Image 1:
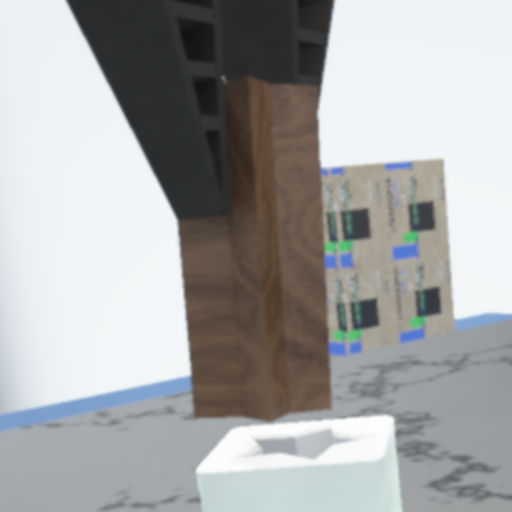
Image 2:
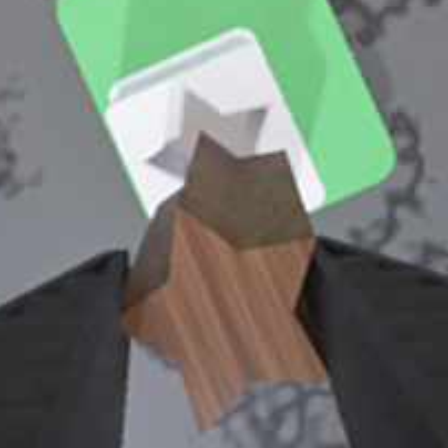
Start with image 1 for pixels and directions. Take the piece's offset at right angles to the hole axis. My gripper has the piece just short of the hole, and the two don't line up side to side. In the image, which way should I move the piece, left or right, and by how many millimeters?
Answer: Right, 9.0 mm

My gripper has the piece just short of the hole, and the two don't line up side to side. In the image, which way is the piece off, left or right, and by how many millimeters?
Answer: Left, 9.0 mm

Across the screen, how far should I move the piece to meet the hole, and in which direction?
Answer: 9.0 mm to the right

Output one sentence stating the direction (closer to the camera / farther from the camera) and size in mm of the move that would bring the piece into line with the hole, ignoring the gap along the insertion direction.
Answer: Move it 2.3 mm closer to the camera.

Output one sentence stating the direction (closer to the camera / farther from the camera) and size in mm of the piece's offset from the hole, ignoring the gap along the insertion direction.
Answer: The piece is 2.3 mm farther from the camera.

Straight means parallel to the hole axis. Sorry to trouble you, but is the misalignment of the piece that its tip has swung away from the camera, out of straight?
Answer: No

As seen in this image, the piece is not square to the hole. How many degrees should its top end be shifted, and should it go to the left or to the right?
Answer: 4 degrees, to the left

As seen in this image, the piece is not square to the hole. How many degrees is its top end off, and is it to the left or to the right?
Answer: 4 degrees, to the right
